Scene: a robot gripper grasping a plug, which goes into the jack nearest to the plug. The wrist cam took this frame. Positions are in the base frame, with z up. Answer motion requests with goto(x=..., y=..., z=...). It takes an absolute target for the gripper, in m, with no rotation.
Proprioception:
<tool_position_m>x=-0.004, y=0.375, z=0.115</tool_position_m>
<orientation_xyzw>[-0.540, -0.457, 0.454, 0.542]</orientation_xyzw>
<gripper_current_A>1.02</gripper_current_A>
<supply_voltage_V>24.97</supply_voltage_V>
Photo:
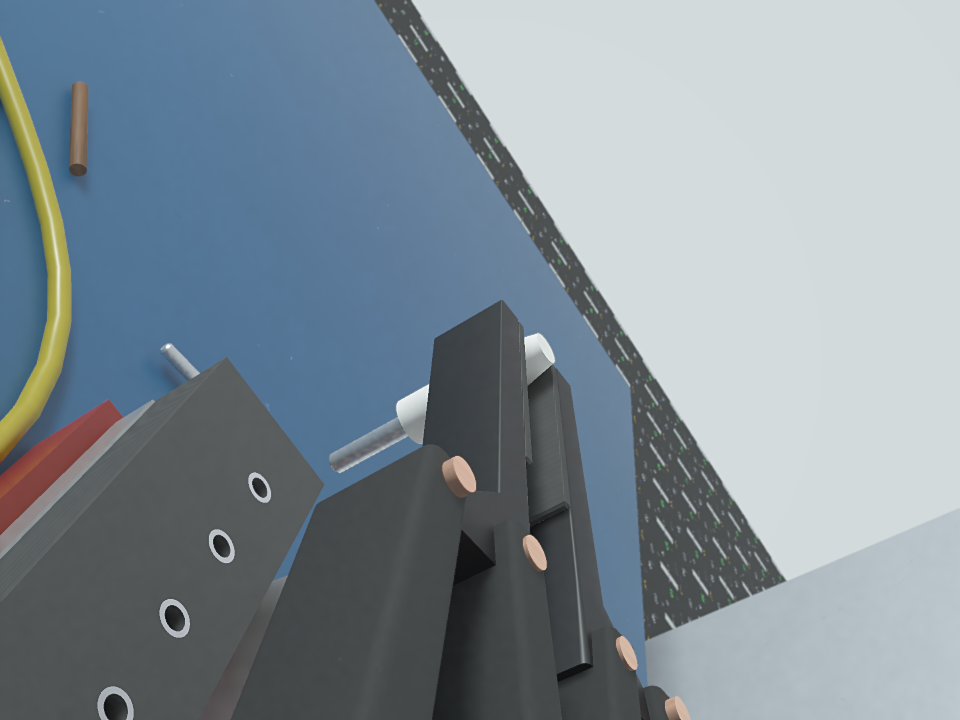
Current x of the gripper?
-0.004
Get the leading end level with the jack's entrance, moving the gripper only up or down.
goto(x=-0.004, y=0.375, z=0.096)
